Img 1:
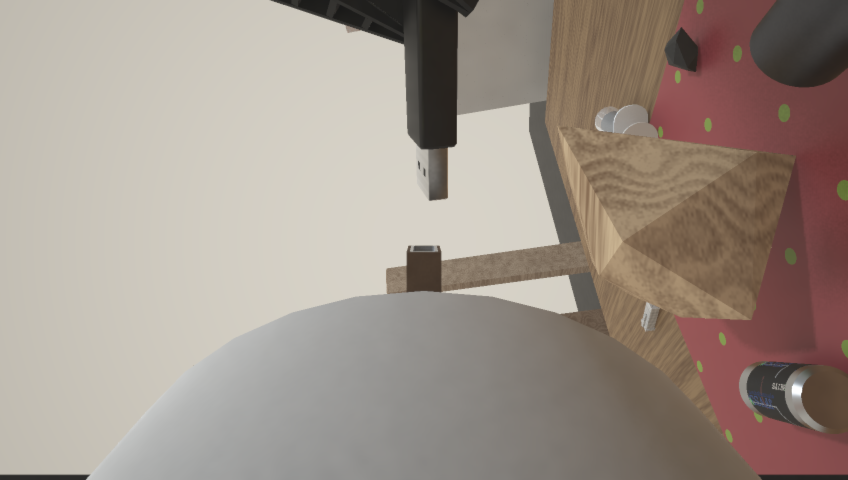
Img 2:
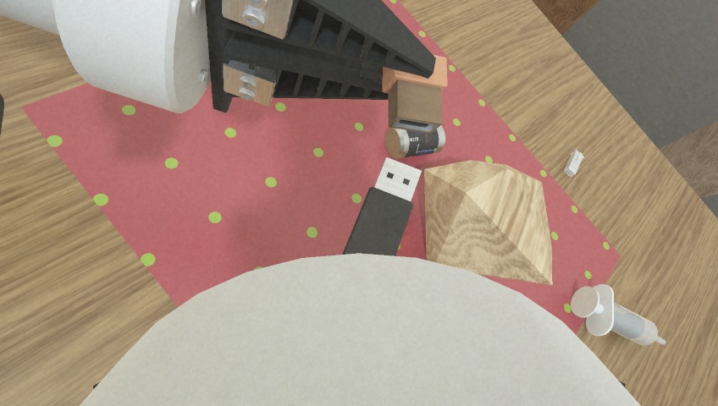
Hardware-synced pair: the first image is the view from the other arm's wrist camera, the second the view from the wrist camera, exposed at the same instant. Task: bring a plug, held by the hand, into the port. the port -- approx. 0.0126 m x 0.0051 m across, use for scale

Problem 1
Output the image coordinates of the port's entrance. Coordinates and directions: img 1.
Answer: (423, 248)
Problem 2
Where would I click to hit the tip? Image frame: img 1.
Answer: (431, 191)
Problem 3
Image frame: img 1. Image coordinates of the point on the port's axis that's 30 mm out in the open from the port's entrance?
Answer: (423, 123)
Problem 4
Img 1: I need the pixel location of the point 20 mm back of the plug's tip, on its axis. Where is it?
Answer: (430, 104)
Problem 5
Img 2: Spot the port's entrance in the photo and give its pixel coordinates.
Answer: (414, 125)
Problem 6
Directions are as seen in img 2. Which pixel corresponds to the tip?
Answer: (402, 166)
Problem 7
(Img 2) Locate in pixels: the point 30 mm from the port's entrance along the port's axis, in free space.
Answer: (416, 215)
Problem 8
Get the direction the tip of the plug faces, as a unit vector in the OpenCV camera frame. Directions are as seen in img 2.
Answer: [0.36, -0.86, 0.36]
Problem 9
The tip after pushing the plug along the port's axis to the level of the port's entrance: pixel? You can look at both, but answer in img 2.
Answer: (402, 126)
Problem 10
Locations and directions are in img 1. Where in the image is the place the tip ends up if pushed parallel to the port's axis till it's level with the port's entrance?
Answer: (431, 250)
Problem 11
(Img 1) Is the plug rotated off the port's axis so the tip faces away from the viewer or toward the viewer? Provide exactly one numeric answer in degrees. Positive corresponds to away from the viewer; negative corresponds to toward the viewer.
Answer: 21
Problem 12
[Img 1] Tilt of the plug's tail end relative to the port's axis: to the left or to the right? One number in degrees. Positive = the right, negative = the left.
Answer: -1
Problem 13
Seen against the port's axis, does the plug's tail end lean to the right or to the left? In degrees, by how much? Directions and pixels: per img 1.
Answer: 1 deg left
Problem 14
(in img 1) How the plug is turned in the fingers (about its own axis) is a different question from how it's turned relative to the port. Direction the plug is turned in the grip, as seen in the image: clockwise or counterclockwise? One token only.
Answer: clockwise
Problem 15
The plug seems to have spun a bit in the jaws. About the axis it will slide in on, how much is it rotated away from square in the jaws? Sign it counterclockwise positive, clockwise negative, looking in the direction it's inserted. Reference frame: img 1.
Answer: -6°
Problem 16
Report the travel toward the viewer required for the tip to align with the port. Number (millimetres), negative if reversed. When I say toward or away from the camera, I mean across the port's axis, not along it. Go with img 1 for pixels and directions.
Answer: -4
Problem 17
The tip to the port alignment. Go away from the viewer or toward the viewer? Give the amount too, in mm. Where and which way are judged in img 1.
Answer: 4 mm away
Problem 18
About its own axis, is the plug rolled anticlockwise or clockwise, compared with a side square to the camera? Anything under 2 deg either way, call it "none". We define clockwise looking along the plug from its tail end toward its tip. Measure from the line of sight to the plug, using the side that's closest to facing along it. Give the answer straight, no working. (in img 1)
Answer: anticlockwise
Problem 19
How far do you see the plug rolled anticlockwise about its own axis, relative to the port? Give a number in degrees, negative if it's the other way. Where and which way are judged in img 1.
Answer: 13
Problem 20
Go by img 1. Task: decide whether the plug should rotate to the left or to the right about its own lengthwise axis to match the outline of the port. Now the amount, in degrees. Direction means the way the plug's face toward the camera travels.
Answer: 13 deg left
